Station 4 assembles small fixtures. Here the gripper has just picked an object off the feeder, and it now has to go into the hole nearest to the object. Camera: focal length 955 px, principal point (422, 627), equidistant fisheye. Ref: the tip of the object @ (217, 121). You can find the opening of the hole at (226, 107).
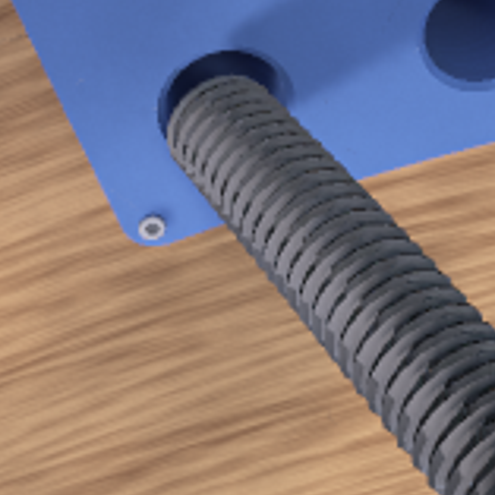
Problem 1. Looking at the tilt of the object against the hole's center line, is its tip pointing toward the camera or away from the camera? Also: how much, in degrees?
toward, 9°

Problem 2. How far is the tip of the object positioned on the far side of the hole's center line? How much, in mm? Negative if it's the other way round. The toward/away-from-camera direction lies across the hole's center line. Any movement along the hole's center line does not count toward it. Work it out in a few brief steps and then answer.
Tip at (217, 121), hole at (226, 107)
Gap along the axis ≈ 5.5 mm
Pushed straight in, it lands at (214, 108)
Its miss has a component of 1.9 px toward the camera
Scale that way ≈ 4.86 px/mm
Offset = 1.9 / 4.86 = 0.4 mm
Final answer: -0.4

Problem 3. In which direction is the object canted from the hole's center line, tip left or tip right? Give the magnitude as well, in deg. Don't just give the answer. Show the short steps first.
Tip at (217, 121)
50 mm back along its center line: (366, 291)
If it were straight, that would be at (252, 287)
The difference has a component of 113.7 px right
At about 7.35 px/mm, that's 113.7 / 7.35 = 15.5 mm
Its tail end leans asin(15.5 / 50) = 18° that way, so its tip points left
Final answer: left, 18°
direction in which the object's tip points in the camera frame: [-0.54, -0.78, 0.32]
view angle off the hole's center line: 26°
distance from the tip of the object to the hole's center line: 2.1 mm
